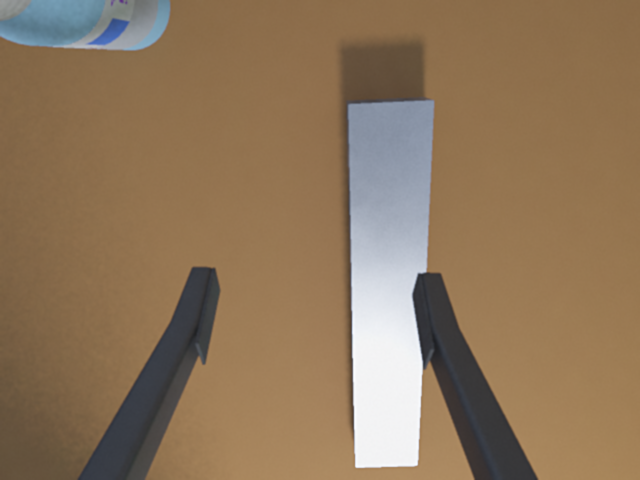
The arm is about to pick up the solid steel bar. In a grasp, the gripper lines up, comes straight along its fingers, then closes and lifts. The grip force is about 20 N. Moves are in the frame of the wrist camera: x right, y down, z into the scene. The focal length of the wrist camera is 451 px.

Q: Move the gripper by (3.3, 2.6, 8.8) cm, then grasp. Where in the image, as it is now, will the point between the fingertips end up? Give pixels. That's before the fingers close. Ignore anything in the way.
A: (382, 316)

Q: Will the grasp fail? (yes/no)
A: no
